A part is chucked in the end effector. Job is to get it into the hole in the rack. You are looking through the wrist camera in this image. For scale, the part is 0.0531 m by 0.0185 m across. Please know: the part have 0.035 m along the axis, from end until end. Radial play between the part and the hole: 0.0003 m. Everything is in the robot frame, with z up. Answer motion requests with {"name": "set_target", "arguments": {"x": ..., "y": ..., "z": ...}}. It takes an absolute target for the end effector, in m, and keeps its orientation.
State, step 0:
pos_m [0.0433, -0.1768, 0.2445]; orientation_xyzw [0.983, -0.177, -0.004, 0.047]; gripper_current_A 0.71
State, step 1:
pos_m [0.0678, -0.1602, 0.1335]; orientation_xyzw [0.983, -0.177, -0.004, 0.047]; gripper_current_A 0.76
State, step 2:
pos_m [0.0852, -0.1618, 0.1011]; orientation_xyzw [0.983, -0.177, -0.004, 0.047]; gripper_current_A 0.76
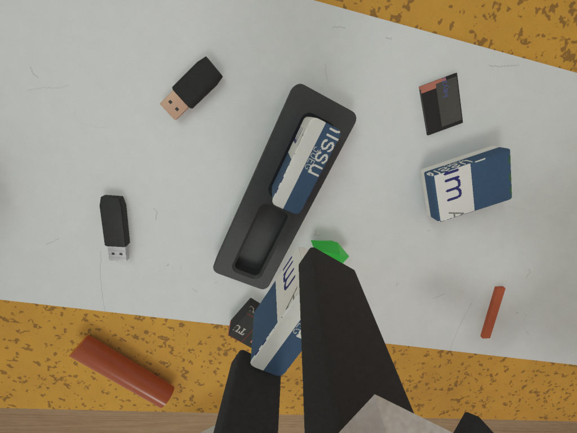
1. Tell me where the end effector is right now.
[0.0852, -0.1618, 0.1011]

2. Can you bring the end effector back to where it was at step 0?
{"name": "set_target", "arguments": {"x": 0.0433, "y": -0.1768, "z": 0.2445}}

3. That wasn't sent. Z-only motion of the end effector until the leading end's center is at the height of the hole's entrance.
{"name": "set_target", "arguments": {"x": 0.0852, "y": -0.1618, "z": 0.0580}}
